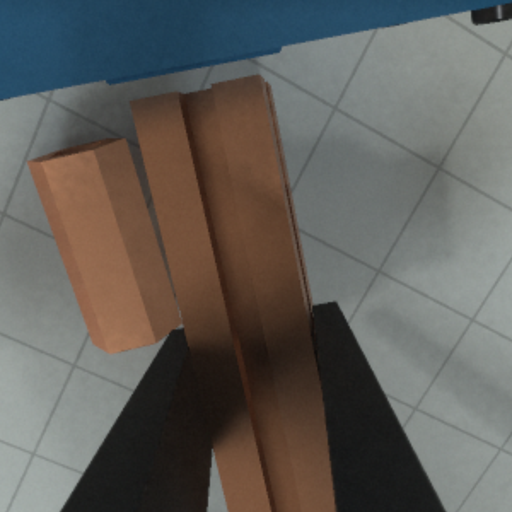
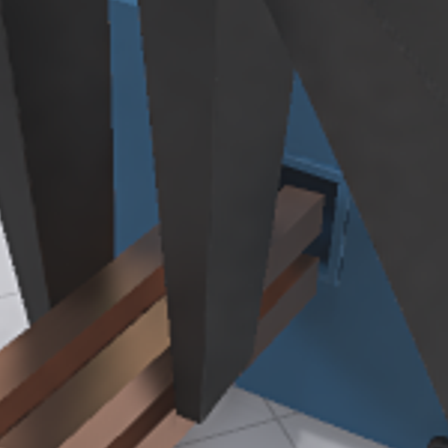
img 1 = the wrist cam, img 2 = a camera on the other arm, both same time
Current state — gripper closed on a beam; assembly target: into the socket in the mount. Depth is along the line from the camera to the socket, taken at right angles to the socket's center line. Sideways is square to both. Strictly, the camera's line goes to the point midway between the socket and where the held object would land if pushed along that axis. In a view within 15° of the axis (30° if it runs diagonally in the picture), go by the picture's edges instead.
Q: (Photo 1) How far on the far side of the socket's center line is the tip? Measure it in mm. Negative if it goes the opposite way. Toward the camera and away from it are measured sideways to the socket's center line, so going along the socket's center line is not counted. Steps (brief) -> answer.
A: Photo 1: tip at (205, 92), socket at (198, 65)
Photo 2: tip at (269, 232), socket at (280, 212)
Let g be the gap along the axis, d the offset away from photo 1's camera, and s the offset to the right in photo 1
s ≈ 0.1 mm
In photo 1 it looks 4.1 mm out along the axis: 1.0 g - 0.03 d = 4.1
In photo 2 it looks 4.0 mm out along the axis: 0.67 g + 0.67 d - 0.3 s = 4.0
Solving: g = 4.2 mm, d = 1.9 mm
So: 1.9
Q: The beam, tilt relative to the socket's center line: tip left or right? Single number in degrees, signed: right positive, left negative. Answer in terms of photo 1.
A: 0
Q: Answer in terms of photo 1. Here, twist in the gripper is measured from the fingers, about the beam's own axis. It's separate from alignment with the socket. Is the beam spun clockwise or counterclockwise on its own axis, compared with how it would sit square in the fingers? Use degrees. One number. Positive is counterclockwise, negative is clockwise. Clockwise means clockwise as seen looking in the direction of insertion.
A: 3
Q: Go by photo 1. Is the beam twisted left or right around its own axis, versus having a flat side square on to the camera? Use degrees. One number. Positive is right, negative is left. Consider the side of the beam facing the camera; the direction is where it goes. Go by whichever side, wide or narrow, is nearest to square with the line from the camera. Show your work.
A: Across its tip, its midline runs from (145, 104) to (265, 79)
Square to the camera, that would run from (143, 104) to (265, 80)
So it's rolled about 8° left
So: -8
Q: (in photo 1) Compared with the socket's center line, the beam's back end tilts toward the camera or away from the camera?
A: toward
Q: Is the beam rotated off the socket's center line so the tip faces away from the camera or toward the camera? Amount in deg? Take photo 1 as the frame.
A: away, 9 degrees
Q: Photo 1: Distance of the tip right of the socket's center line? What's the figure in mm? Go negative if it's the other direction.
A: 0.1
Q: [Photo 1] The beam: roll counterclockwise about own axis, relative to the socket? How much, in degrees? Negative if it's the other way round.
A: 5
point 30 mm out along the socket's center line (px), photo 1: (238, 250)
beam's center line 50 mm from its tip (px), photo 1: (268, 385)
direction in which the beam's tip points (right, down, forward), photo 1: [-0.19, -0.94, -0.27]
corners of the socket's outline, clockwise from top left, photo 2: (232, 147), (338, 182), (327, 275), (226, 239)
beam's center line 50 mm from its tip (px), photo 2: (131, 361)
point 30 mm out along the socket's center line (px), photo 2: (202, 304)
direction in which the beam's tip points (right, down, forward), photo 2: [0.58, -0.29, 0.76]
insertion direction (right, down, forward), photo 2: [0.59, -0.42, 0.69]
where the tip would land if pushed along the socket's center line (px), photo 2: (279, 220)
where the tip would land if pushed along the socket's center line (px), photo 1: (199, 65)
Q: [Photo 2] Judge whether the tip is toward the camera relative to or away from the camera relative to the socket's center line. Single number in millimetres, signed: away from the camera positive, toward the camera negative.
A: 1.7
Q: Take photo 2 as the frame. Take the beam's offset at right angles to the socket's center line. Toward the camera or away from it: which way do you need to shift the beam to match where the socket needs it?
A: Toward
